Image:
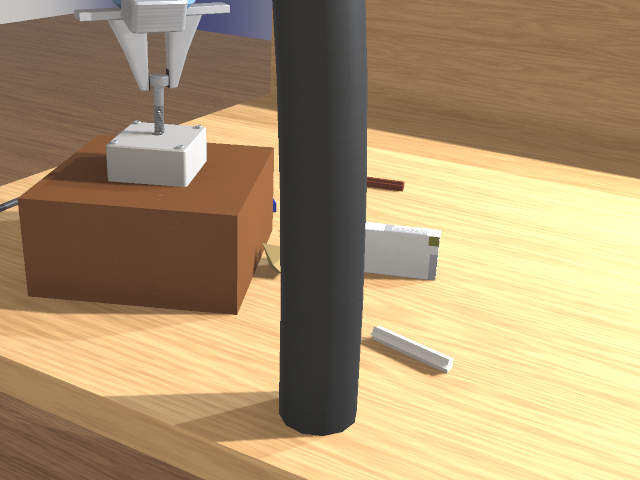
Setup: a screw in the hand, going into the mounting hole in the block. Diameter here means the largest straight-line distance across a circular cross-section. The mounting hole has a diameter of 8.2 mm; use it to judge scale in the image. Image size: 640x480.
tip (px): [159, 133]
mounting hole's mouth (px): [157, 133]
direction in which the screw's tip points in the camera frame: [-0.06, 0.92, 0.38]
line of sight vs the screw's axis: 74°
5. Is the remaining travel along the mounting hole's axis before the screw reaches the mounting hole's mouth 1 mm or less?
yes
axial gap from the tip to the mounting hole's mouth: 0.2 mm
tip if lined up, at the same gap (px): [157, 133]
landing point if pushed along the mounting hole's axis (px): [159, 133]
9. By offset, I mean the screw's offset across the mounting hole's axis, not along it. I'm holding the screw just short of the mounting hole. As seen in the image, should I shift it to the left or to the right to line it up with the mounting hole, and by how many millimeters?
To the left, 1.7 mm
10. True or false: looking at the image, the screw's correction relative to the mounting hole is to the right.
False
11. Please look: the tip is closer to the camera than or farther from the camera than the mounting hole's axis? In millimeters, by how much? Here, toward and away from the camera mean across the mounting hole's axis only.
Hard to tell from this view: somewhere between 6.0 mm closer and 6.0 mm farther. I'd look again from closer, or from another side.
